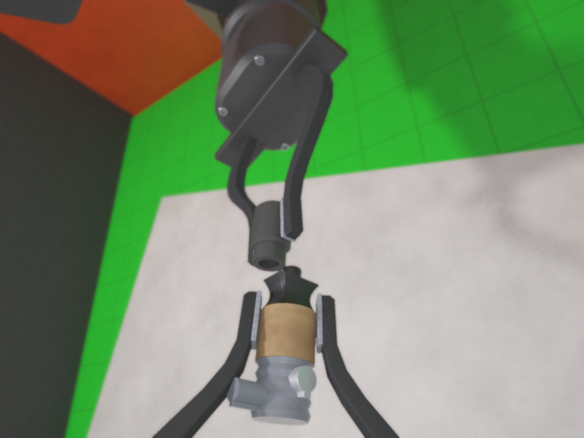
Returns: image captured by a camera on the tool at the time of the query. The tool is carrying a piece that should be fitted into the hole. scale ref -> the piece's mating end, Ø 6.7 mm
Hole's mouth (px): [269, 264]
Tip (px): [292, 269]
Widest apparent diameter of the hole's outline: 21 px
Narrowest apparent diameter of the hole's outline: 10 px
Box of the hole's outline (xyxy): [258, 259, 279, 269]
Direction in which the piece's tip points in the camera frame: [0.07, -0.82, 0.57]
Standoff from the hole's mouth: 2.5 mm
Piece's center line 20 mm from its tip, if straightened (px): [289, 325]
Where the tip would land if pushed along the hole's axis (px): [292, 263]
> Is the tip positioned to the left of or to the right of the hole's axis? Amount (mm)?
8.3 mm right
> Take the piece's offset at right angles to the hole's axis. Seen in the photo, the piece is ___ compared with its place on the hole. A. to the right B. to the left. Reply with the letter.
A
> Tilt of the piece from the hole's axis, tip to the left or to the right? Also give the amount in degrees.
1.3° right
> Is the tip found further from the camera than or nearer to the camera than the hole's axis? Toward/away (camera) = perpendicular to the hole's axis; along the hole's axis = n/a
Nearer
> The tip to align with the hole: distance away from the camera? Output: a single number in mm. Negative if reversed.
2.2
